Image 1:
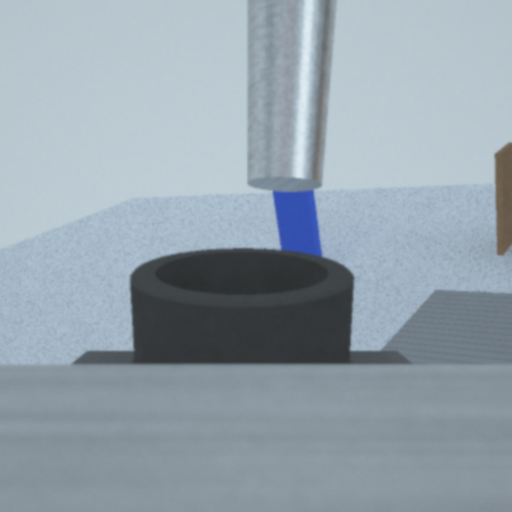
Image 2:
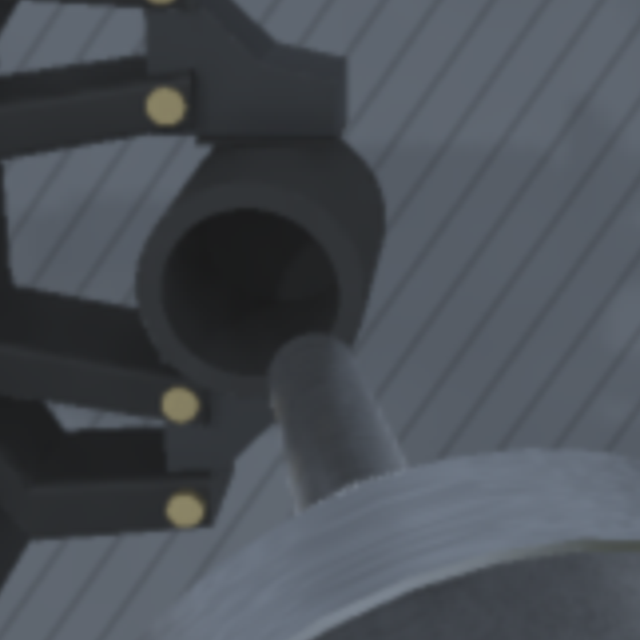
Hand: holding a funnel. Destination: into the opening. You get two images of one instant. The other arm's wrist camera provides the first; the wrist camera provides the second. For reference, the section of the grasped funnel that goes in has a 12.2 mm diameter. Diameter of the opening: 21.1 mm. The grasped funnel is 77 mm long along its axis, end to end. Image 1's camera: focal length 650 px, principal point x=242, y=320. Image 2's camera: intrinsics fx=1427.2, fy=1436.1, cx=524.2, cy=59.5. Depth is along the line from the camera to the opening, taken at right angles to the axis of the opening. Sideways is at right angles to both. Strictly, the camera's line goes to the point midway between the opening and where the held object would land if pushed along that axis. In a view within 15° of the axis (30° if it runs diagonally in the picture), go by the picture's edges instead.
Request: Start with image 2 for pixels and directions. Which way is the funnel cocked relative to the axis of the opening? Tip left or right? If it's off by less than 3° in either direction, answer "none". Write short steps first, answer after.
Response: Tip at x=311, y=373
30 mm back along its center line: x=364, y=525
If it were straight, that would be at x=264, y=521
The difference has a component of 95.8 px right
At about 10.84 px/mm, that's 95.8 / 10.84 = 8.8 mm
Its tail end leans asin(8.8 / 30) = 17° that way, so its tip points left
=> left
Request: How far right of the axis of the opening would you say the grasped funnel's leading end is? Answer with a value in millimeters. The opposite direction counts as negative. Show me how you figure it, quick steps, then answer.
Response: Tip at x=311, y=373, opening at x=250, y=293
Gap along the axis ≈ 9.3 mm
Pushed straight in, it lands at x=323, y=338
Its miss has a component of 84.4 px right
Scale that way ≈ 8.52 px/mm
Offset = 84.4 / 8.52 = 9.9 mm
=> +9.9
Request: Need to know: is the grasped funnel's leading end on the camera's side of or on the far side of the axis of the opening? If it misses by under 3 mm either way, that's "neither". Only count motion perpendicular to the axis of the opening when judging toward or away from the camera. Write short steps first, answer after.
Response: Image 2: tip at x=311, y=373, opening at x=250, y=293
Image 1: tip at x=284, y=184, opening at x=242, y=270
Let g be the gap along the axis, d the offset away from image 2's camera, and s the offset to the right in image 2
s ≈ 9.9 mm
In image 2 it looks 5.2 mm out along the axis: 0.43 g + 0.9 d - 0.06 s = 5.2
In image 1 it looks 11.1 mm out along the axis: 0.97 g - 0.09 d + 0.23 s = 11.1
Solving: g = 9.3 mm, d = 2.0 mm
=> neither
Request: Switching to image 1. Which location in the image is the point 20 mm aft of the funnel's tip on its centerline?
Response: x=290, y=29
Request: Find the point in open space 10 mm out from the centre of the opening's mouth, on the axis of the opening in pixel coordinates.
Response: x=242, y=187
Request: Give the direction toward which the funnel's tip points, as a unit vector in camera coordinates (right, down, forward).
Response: [-0.04, 1.00, 0.02]
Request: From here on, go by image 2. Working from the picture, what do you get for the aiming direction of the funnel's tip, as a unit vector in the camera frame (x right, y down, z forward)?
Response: [-0.30, -0.27, 0.92]
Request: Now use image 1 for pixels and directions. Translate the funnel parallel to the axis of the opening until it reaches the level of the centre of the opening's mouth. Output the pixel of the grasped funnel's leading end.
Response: x=282, y=255
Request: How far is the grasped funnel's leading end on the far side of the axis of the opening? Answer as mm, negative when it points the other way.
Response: +8.7
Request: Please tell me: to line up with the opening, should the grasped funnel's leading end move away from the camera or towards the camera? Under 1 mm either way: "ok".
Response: towards
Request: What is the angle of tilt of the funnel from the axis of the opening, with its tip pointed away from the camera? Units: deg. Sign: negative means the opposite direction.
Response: -18
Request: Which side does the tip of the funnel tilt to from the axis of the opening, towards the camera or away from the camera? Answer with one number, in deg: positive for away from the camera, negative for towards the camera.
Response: -18
